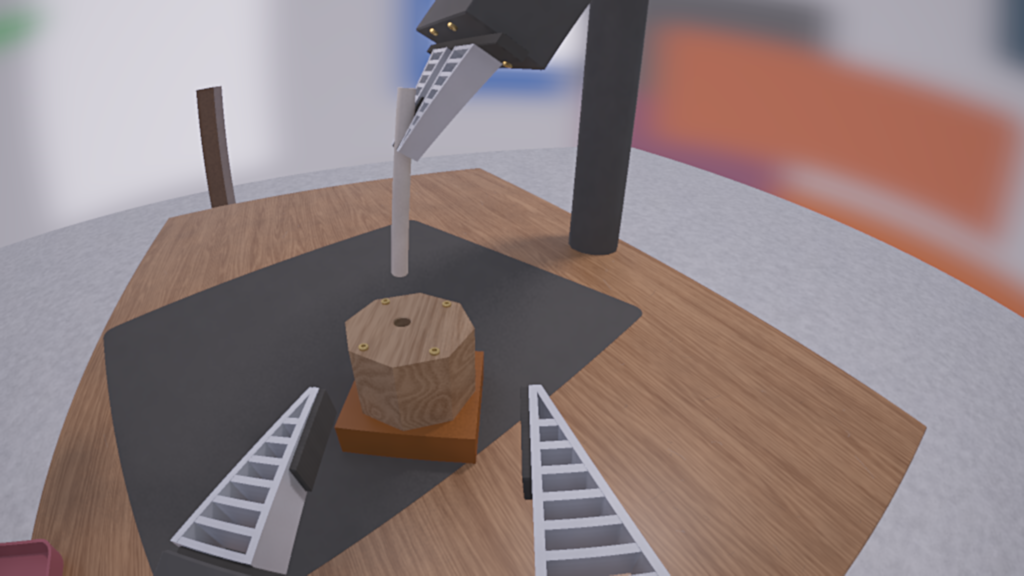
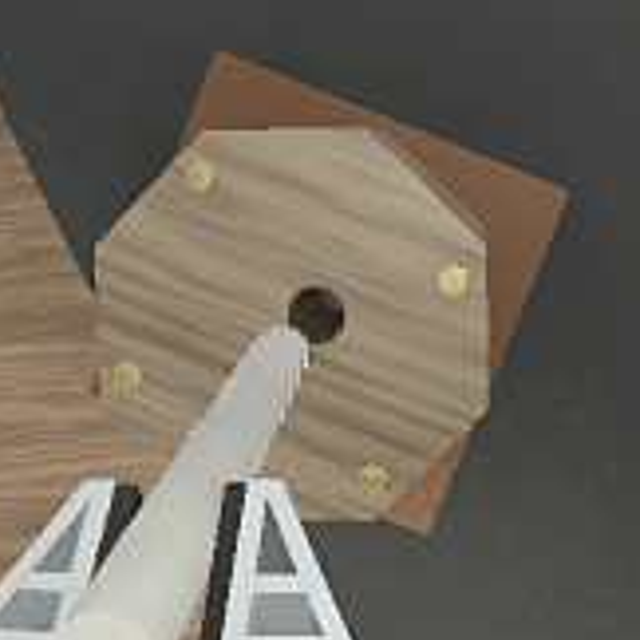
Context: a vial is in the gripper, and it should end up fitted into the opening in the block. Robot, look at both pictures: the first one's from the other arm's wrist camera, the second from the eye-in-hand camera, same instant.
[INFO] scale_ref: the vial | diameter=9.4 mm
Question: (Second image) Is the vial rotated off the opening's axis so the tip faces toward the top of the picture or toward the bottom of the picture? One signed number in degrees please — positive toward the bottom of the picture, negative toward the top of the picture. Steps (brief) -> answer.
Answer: Tip at [282, 352]
50 mm back along its center line: [223, 455]
If it were straight, that would be at [216, 421]
The difference has a component of 33.6 px toward the bottom of the picture
At about 8.03 px/mm, that's 33.6 / 8.03 = 4.2 mm
Its rear end leans asin(4.2 / 50) = 5° that way, so its tip points toward the top of the picture
Answer: -5
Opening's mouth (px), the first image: [402, 321]
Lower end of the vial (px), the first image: [399, 273]
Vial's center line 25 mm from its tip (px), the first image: [400, 232]
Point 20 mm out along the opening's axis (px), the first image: [399, 292]
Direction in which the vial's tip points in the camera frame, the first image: [-0.11, 0.90, 0.42]
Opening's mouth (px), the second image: [315, 316]
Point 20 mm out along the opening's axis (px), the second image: [299, 332]
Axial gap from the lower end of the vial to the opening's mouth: 32.7 mm
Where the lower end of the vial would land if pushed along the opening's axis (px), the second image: [310, 322]
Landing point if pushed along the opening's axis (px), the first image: [404, 322]
